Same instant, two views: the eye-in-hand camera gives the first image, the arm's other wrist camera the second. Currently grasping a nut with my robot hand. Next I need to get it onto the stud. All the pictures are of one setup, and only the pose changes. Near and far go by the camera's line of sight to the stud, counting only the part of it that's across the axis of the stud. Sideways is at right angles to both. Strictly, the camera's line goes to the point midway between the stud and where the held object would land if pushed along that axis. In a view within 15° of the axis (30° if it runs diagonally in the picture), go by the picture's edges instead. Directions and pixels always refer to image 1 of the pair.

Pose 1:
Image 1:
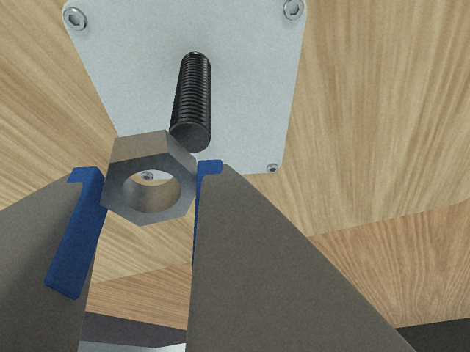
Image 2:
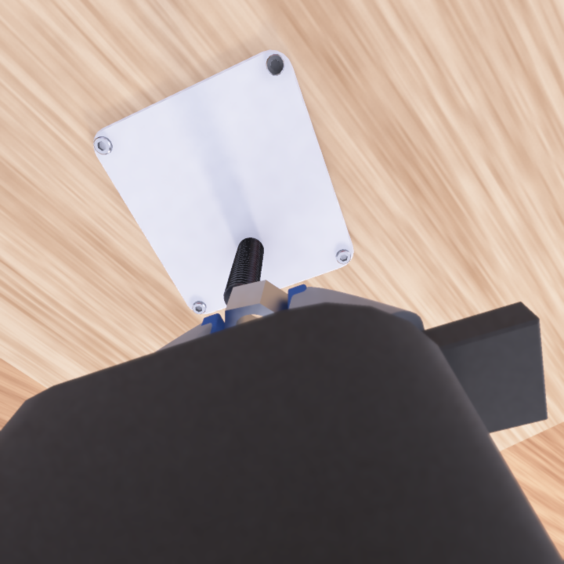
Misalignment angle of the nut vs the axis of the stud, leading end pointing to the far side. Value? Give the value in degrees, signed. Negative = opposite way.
13

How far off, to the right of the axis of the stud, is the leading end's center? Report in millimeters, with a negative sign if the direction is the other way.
-8.5

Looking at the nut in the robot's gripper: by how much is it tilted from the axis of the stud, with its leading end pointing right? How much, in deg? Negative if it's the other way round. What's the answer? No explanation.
-8

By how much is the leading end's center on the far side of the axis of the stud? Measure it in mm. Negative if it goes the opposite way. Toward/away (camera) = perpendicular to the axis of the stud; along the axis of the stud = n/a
2.9
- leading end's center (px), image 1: (151, 166)
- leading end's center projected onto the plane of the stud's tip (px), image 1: (157, 141)
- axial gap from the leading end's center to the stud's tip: 9.5 mm

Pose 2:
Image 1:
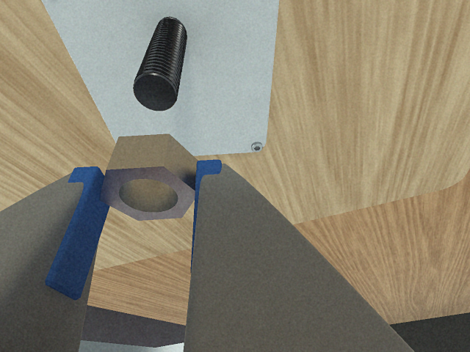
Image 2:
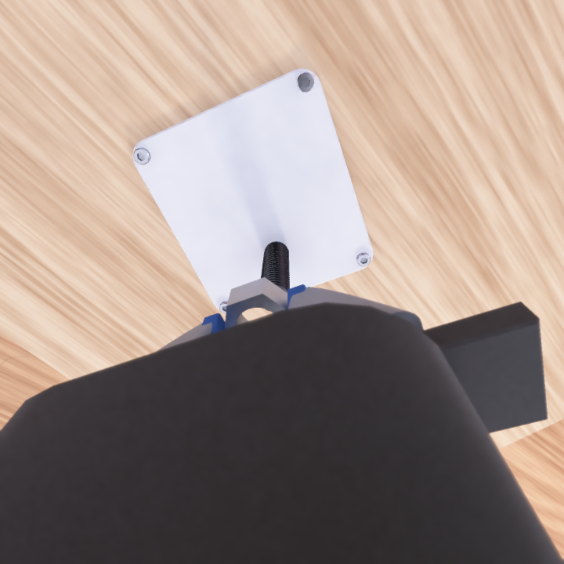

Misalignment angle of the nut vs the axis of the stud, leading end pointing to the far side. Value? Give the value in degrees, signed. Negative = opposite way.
0

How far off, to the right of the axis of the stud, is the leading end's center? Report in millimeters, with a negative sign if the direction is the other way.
4.2

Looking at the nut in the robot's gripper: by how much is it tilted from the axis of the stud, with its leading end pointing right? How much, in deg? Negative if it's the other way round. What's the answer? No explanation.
0

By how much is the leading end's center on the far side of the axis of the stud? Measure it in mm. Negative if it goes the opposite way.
7.6
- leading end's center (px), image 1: (155, 164)
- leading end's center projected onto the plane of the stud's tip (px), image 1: (165, 119)
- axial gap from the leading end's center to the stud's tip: 18.4 mm

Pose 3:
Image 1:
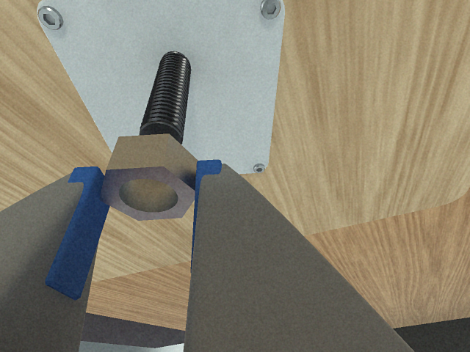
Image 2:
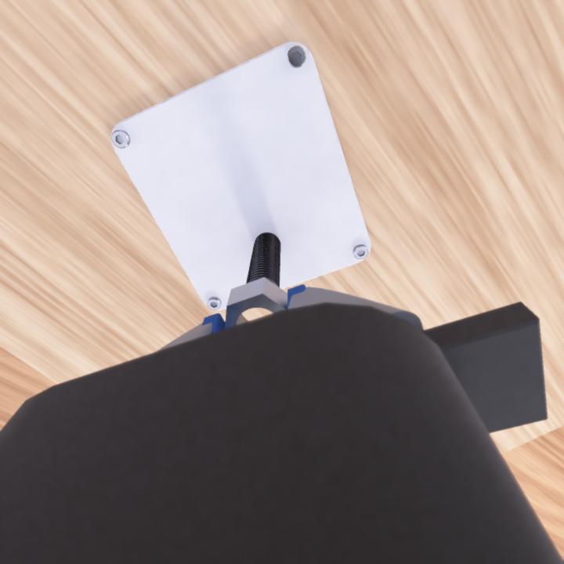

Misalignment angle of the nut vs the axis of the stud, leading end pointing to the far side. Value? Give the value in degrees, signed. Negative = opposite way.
0

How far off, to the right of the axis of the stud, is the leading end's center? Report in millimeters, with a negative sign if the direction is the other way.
0.0

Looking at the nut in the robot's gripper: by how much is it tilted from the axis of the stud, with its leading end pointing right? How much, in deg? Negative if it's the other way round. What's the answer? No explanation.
0

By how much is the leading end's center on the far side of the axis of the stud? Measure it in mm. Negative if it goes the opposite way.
0.0
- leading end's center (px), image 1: (155, 164)
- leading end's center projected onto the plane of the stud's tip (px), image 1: (161, 139)
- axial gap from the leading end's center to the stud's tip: 9.5 mm

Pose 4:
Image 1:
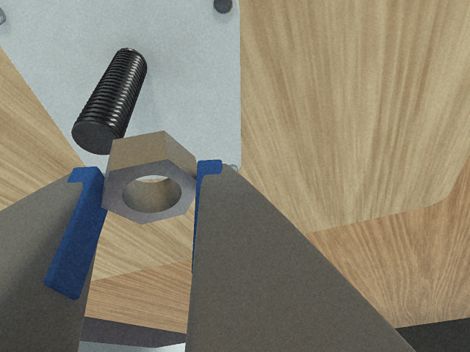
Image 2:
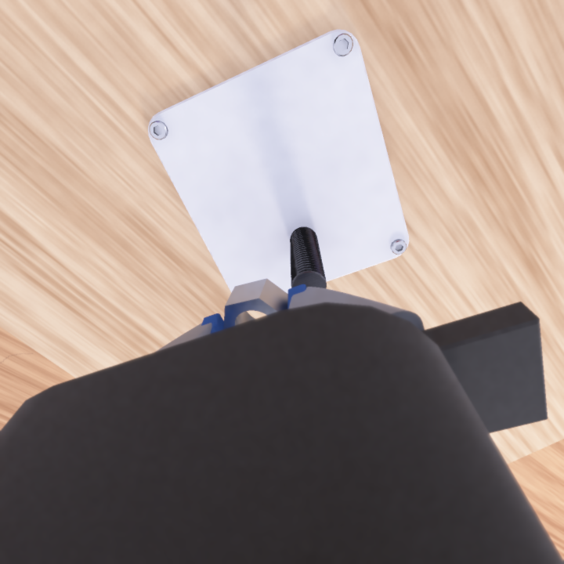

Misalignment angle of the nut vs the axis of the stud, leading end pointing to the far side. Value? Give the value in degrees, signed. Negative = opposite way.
8

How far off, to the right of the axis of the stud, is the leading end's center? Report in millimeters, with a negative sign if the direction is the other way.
14.0

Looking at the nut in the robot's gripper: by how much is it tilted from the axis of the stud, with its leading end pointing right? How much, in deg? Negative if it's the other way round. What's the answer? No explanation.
-9
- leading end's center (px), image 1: (151, 165)
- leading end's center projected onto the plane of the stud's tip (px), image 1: (155, 145)
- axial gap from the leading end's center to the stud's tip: 7.5 mm

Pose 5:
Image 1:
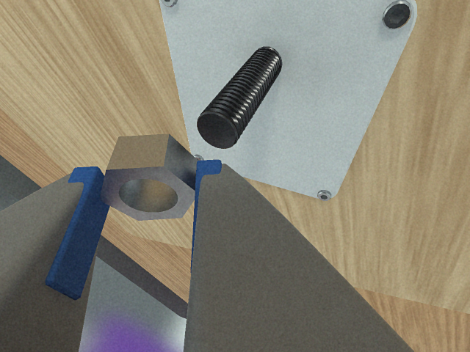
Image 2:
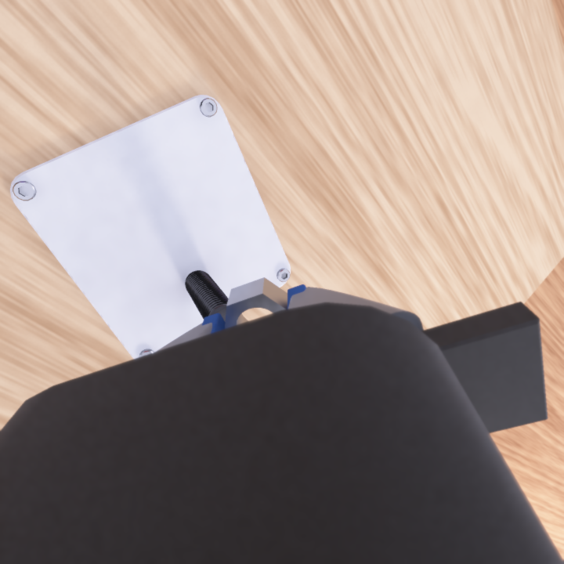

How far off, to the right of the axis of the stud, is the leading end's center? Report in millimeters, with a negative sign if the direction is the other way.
-6.6

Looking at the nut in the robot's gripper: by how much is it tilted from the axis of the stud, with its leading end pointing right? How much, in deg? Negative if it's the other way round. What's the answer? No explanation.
-21

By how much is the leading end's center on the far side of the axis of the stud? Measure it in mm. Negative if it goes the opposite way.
9.7
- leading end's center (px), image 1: (155, 164)
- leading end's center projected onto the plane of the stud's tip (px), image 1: (181, 134)
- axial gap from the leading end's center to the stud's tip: 12.6 mm

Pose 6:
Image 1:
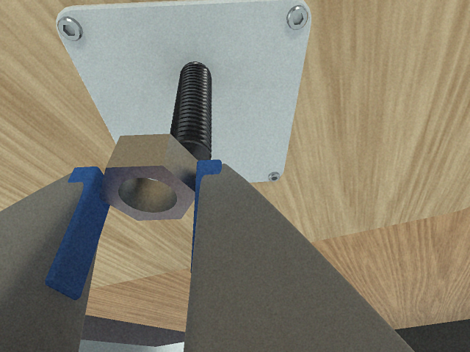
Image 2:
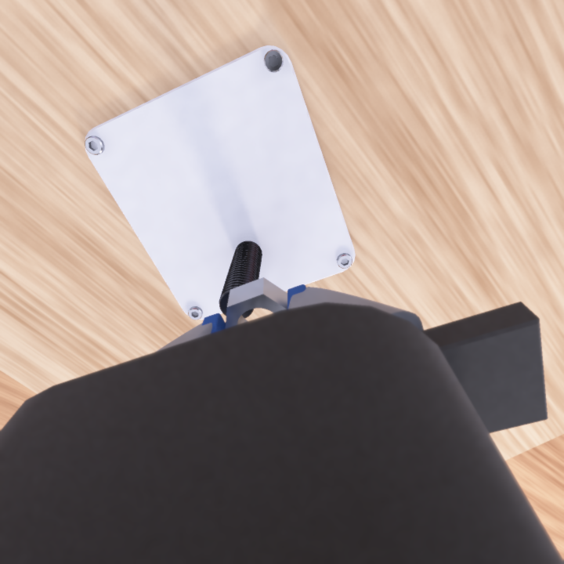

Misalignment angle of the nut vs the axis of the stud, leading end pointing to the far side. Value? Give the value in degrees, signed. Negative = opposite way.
1

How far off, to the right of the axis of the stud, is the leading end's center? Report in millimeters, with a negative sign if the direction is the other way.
-7.8

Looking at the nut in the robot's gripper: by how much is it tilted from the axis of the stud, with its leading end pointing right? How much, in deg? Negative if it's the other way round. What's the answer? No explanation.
2
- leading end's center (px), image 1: (156, 164)
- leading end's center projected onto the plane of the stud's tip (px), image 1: (158, 155)
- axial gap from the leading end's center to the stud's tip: 3.3 mm
